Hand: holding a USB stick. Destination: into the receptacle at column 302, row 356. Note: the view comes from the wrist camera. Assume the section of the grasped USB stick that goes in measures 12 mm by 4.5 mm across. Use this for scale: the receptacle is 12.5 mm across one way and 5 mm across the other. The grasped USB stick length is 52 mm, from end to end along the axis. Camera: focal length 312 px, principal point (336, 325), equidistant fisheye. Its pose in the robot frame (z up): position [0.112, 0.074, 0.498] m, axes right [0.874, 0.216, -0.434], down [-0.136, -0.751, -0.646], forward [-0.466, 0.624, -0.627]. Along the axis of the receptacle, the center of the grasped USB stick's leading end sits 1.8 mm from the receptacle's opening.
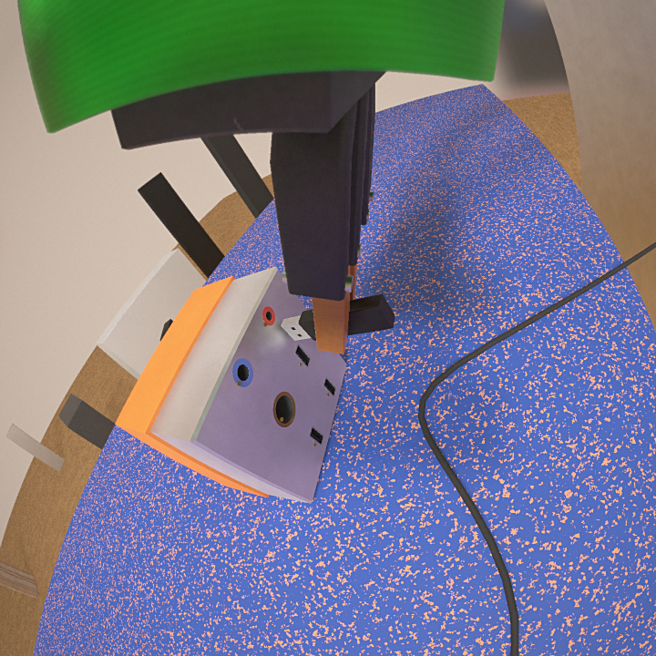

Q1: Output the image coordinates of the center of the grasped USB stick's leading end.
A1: (289, 330)

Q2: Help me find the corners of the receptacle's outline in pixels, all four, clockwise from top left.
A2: (298, 345), (309, 359), (307, 366), (295, 352)

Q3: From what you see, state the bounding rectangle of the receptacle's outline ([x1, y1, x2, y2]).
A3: [295, 345, 309, 366]

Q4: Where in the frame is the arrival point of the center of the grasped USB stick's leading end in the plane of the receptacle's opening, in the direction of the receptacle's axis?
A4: (286, 330)

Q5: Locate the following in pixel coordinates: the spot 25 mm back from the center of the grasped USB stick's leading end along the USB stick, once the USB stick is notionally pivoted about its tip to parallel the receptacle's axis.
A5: (333, 322)

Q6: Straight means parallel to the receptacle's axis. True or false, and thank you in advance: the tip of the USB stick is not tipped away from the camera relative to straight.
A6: False

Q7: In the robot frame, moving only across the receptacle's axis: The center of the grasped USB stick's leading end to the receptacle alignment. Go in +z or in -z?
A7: -z

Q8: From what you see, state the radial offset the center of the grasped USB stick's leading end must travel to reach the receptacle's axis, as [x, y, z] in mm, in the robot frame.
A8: [0.0, -2.7, -17.9]

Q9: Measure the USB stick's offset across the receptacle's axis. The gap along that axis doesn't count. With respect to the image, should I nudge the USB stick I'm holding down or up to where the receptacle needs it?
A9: down

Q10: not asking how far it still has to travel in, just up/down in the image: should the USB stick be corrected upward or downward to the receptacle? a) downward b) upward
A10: a

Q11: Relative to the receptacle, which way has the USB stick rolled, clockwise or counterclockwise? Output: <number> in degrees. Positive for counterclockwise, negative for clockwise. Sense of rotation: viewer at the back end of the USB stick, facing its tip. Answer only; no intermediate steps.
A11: 1

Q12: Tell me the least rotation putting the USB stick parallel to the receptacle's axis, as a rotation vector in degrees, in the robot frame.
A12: [0, 4, 2]

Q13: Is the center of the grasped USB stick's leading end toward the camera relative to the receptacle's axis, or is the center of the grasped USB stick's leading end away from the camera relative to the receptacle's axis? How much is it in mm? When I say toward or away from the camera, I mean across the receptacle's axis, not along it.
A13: 11 mm toward

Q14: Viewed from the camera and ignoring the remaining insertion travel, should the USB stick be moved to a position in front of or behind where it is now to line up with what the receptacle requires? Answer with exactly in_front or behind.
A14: behind
